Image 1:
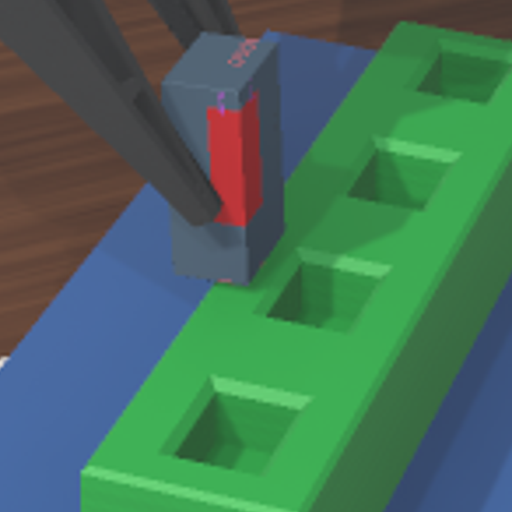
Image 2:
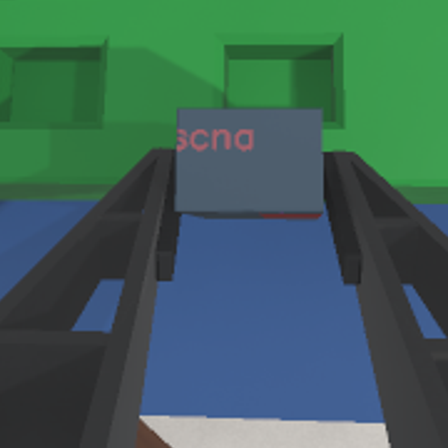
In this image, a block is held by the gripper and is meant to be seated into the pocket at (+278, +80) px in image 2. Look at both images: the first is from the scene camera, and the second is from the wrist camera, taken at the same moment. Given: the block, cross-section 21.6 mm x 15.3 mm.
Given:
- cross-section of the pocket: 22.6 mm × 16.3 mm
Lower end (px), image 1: [230, 253]
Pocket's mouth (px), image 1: [323, 289]
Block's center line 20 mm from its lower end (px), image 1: [225, 161]
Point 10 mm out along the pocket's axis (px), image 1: [325, 244]
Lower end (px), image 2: [261, 179]
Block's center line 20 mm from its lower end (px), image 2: [255, 171]
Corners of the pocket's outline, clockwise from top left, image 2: [223, 42], [333, 41], [335, 120], [221, 120]
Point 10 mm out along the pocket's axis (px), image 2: [276, 67]
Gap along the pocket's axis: 1.7 mm
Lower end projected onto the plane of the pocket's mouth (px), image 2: [261, 180]
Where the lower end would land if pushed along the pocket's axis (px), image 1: [230, 261]
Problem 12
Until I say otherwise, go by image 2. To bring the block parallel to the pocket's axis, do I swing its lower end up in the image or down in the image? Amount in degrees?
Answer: 3° down
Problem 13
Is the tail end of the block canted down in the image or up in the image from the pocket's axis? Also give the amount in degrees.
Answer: 3° down
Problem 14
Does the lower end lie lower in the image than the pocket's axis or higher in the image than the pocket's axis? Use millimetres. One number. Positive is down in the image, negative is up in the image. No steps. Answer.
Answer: 20.3
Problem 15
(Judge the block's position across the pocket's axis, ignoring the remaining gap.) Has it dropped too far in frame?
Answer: Yes
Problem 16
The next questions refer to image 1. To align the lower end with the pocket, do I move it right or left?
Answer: Right
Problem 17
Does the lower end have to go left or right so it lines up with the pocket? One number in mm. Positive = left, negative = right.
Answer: -18.2
